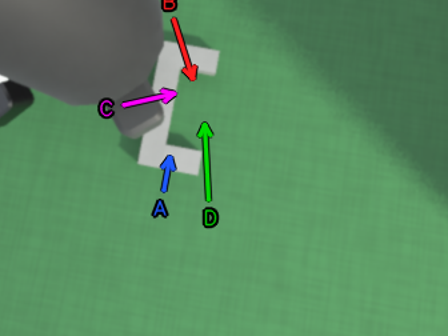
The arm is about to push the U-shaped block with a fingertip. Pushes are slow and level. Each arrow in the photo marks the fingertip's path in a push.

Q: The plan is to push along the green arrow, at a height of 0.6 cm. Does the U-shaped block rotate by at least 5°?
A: No.
